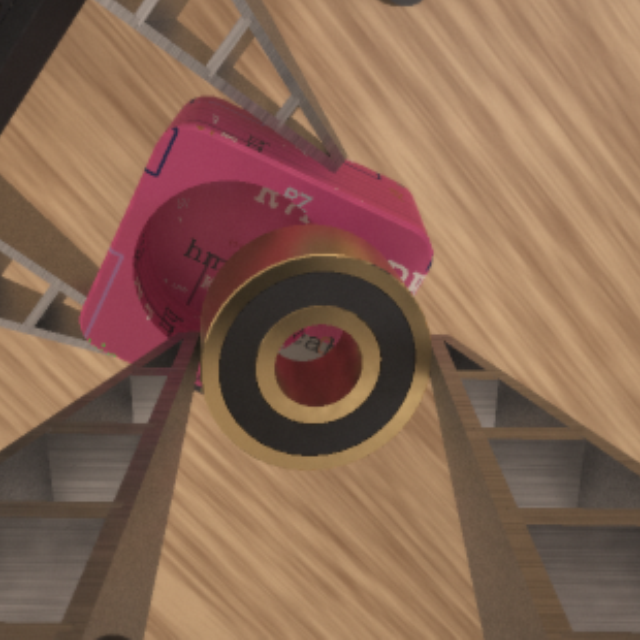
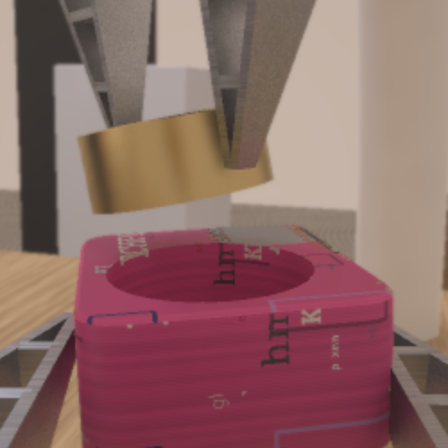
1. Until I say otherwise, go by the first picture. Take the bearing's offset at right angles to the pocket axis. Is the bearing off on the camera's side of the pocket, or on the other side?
the other side
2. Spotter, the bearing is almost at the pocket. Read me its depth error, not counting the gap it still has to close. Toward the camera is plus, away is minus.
-2.6 mm
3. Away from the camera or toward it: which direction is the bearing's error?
Away from the camera.
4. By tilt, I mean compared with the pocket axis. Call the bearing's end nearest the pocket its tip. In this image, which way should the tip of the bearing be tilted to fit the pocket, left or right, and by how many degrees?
Right, 8 degrees
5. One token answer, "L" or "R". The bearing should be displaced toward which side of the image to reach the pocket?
L
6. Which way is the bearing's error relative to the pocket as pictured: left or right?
Right
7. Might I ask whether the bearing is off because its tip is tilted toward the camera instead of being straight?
No
